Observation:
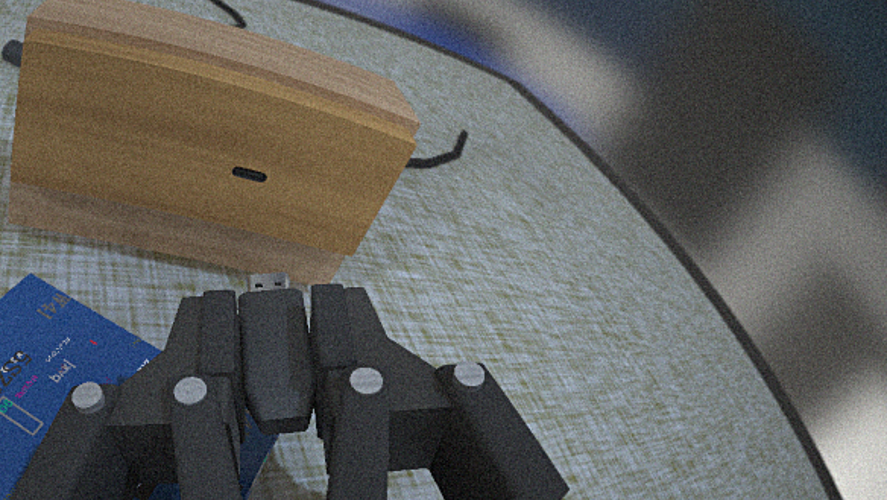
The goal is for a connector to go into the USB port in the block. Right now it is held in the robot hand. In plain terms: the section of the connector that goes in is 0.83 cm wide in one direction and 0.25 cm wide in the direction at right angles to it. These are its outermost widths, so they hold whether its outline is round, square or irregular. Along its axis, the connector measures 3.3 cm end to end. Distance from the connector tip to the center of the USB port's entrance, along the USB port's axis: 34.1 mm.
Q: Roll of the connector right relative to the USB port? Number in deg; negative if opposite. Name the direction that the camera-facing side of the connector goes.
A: -22

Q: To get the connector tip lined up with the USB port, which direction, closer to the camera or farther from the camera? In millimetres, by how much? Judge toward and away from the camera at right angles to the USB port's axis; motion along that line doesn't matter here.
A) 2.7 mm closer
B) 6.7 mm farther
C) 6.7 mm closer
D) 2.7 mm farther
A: A

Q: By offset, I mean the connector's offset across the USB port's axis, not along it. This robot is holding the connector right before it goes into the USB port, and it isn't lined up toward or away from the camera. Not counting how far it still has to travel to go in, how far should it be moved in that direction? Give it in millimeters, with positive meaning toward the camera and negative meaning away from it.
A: +2.7 mm

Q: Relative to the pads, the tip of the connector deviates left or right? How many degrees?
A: Left, 3 degrees
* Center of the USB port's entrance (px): [249, 174]
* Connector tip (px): [267, 277]
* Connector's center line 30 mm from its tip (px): [282, 408]
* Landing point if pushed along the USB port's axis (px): [259, 183]
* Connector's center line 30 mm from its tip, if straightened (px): [278, 405]
